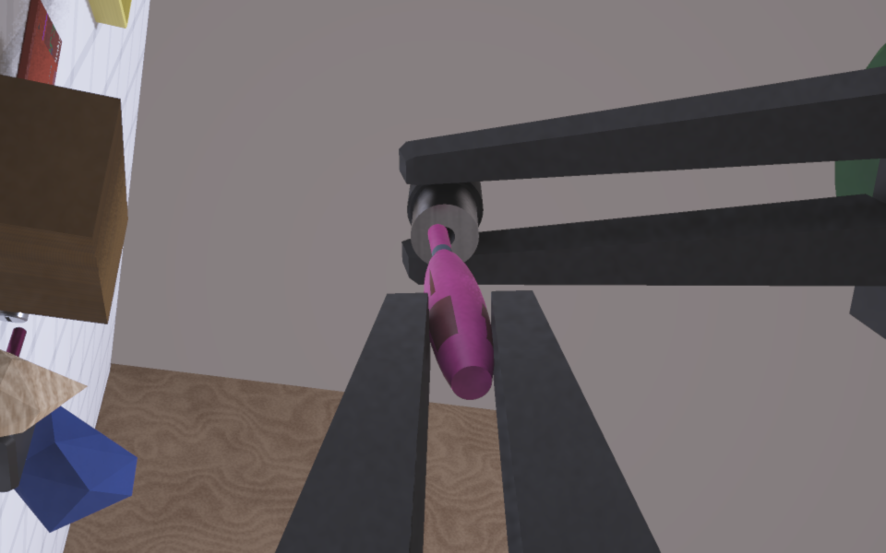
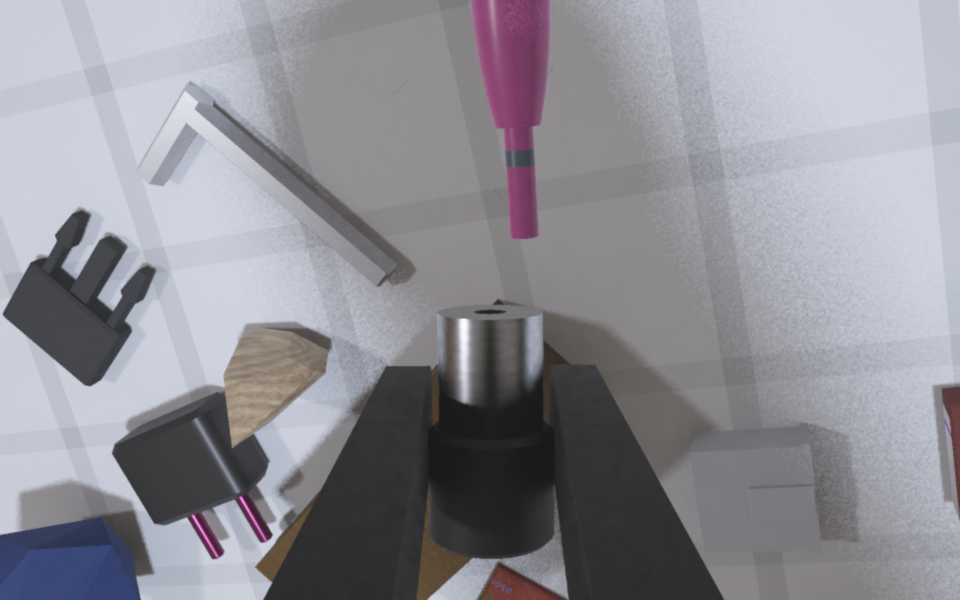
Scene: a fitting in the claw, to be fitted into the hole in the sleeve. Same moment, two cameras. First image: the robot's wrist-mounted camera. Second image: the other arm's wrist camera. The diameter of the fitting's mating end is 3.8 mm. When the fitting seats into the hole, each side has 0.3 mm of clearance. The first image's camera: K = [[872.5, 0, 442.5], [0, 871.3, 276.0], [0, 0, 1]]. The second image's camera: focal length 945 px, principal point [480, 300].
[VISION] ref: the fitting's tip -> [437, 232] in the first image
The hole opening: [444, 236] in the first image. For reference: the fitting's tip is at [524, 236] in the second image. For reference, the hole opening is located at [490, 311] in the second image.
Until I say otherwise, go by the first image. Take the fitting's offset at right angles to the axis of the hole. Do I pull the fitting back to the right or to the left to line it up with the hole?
right
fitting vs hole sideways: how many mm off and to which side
1 mm, left
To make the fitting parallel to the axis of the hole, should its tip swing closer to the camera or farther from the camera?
farther
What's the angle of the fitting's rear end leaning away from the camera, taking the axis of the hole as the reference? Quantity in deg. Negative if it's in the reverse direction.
+3
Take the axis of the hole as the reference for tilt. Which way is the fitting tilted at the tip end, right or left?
Left
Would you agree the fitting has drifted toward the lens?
Yes
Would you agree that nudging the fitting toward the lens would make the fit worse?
Yes
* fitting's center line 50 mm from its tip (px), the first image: [469, 374]
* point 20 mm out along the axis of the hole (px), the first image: [444, 275]
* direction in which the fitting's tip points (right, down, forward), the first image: [-0.10, -0.46, 0.88]
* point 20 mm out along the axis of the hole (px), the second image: [488, 160]
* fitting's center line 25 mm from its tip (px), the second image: [513, 43]
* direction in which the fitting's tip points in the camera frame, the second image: [0.07, 0.97, 0.23]
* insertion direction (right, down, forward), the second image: [0.01, 0.99, 0.13]
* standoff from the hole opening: 10 mm
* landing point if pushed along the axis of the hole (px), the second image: [525, 310]
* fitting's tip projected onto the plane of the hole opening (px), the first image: [438, 215]
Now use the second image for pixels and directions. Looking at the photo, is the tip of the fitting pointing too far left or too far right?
It's pointing too far right.
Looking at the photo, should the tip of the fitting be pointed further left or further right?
It should be pointed further left.
